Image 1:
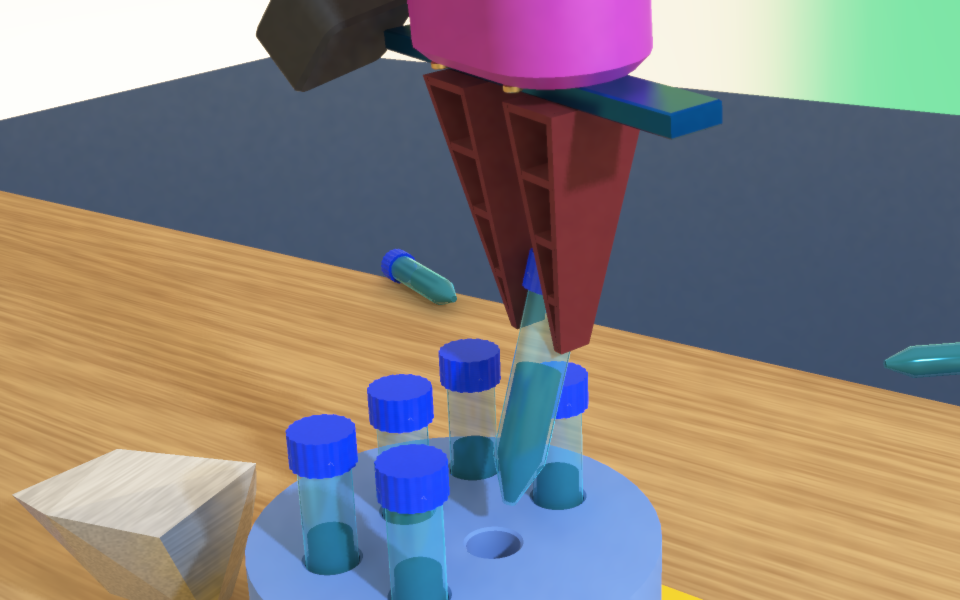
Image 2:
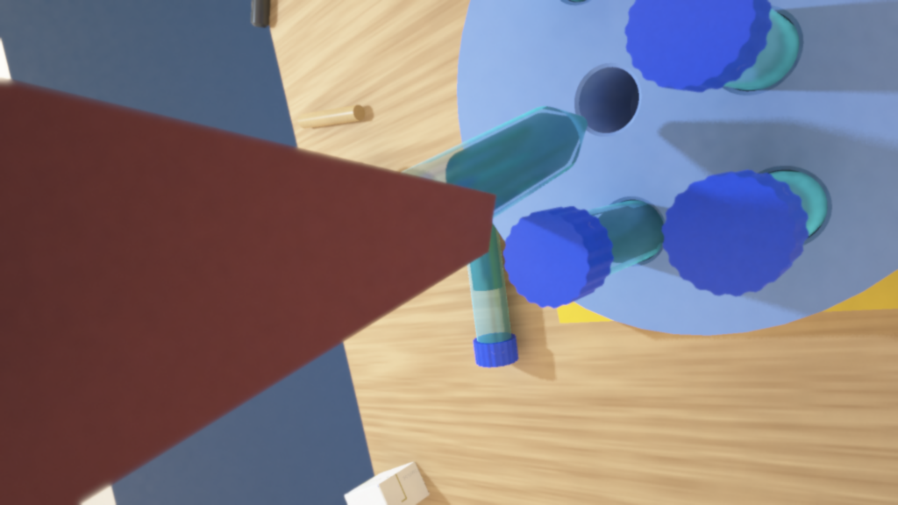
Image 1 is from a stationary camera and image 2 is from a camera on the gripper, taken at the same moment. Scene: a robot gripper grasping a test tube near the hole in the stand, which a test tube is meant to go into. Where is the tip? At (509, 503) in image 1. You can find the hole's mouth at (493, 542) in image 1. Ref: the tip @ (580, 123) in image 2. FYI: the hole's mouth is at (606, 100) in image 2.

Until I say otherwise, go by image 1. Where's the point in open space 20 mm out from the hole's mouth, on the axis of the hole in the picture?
(490, 480)

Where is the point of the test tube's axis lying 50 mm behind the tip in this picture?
(546, 336)

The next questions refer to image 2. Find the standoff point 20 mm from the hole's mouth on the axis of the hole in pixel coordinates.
(565, 97)

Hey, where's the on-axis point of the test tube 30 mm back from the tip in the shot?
(504, 165)

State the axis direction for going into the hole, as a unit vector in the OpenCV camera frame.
[0.66, -0.17, 0.74]

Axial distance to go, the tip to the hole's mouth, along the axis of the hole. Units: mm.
11 mm

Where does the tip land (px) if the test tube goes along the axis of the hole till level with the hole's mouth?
(601, 124)

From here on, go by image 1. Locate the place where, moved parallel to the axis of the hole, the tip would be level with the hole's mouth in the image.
(510, 536)

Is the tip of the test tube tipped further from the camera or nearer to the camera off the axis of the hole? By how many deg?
Nearer, 8.5°

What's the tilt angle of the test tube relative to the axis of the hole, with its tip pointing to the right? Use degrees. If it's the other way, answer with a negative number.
-13.7

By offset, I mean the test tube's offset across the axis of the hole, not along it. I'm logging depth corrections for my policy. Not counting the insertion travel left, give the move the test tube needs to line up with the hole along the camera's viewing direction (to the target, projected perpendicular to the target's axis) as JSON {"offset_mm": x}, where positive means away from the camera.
{"offset_mm": -3}

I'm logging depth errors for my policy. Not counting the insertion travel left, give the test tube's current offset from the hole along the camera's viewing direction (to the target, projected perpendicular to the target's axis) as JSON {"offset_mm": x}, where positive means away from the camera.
{"offset_mm": 3}

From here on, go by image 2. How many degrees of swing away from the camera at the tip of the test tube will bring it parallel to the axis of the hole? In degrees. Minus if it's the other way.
0.5
